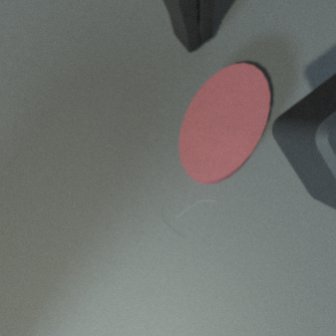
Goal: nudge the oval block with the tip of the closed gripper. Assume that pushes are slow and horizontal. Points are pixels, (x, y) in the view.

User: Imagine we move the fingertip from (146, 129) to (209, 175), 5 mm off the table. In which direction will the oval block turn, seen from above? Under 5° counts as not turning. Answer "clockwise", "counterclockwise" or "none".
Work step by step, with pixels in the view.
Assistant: In the view, it goes mostly right.
The center of mass is at (224, 125).
The push's line passes below the center of mass.
Pushing right, below the center of mass, turns it counterclockwise.
Answer: counterclockwise
